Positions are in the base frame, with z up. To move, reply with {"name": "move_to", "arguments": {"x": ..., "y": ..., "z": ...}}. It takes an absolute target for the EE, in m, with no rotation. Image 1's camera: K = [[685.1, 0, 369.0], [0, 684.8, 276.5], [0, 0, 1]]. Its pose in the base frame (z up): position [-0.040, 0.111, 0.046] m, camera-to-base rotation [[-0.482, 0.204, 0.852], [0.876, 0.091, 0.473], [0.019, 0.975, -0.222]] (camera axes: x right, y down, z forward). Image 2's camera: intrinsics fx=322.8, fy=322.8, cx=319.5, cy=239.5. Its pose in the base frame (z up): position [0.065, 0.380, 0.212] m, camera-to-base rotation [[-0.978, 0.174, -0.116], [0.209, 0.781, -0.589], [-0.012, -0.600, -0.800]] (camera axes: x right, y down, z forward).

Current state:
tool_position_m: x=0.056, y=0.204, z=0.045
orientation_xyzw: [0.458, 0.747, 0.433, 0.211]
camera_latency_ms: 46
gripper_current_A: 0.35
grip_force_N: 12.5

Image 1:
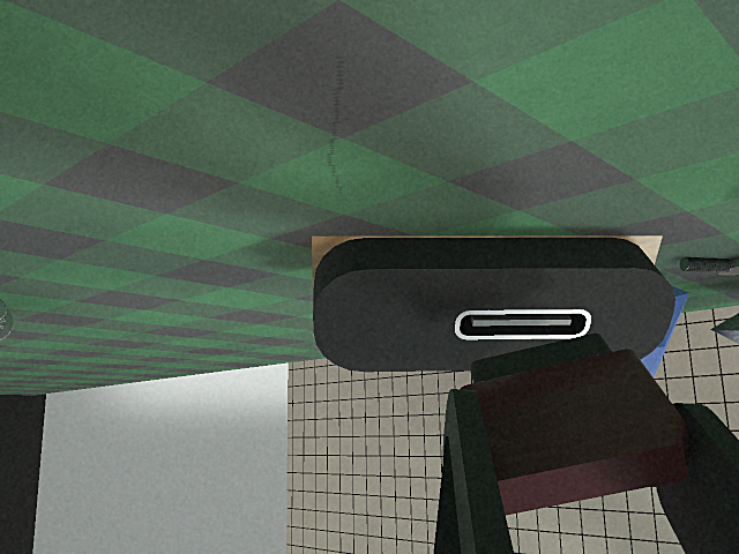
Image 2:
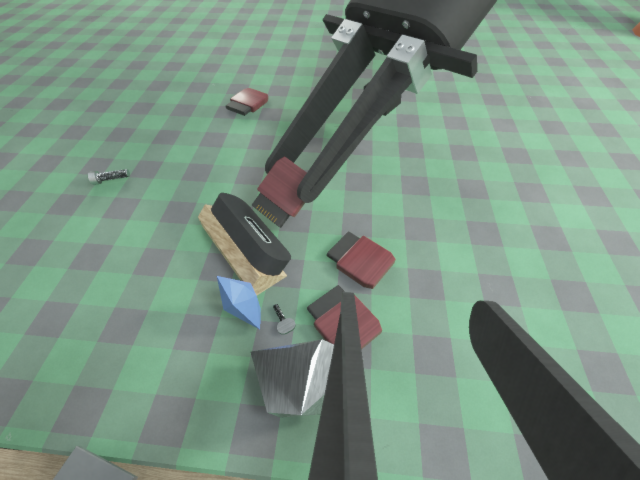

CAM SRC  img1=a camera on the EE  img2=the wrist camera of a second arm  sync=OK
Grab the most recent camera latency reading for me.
46 ms
